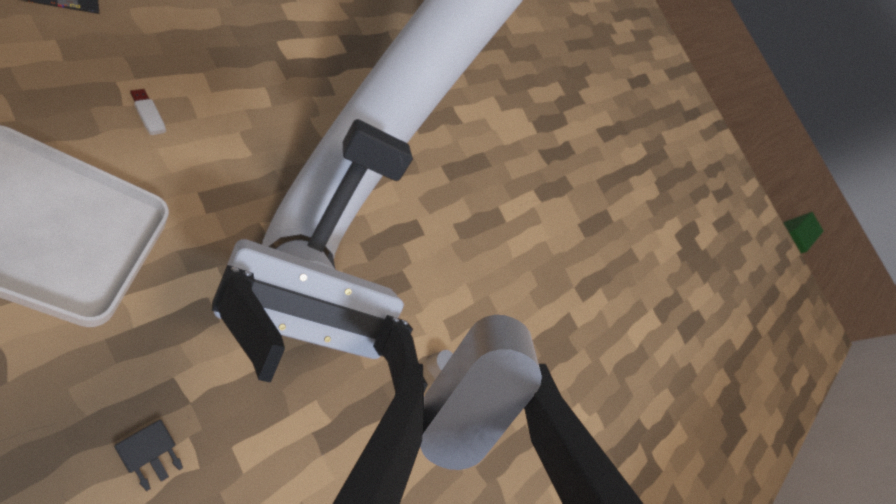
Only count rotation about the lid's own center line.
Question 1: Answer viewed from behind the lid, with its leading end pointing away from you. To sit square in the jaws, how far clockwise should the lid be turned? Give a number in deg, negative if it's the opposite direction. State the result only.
-29
